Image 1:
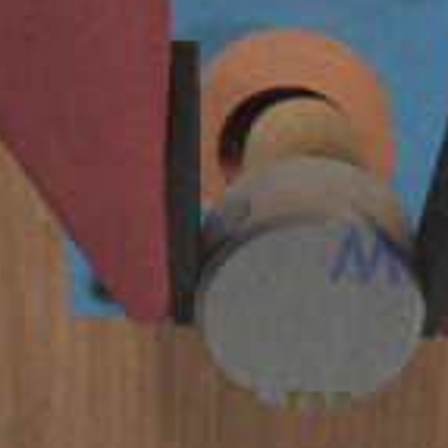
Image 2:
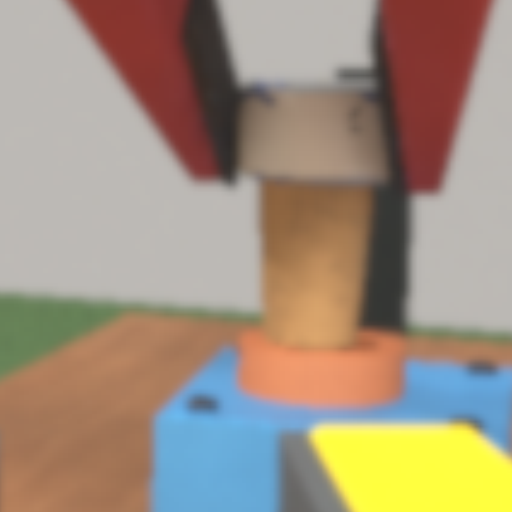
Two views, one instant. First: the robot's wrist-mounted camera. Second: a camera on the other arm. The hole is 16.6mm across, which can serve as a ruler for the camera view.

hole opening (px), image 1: (287, 151)
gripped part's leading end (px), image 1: (303, 152)
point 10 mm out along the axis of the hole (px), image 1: (288, 190)
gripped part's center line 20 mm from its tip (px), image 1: (306, 232)
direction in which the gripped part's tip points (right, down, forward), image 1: [-0.02, -0.56, 0.83]
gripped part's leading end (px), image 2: (309, 339)
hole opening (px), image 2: (322, 341)
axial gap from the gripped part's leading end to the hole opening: 0 mm
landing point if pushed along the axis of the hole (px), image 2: (309, 340)
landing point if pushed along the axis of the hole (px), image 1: (303, 151)

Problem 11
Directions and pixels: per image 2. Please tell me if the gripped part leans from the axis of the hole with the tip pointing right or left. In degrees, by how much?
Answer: 0°

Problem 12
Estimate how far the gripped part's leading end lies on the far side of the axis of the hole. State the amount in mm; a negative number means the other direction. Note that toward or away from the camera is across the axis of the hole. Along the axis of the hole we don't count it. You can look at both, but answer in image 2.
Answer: 0

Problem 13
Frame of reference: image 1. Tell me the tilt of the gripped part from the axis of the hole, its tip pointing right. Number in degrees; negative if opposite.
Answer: 0
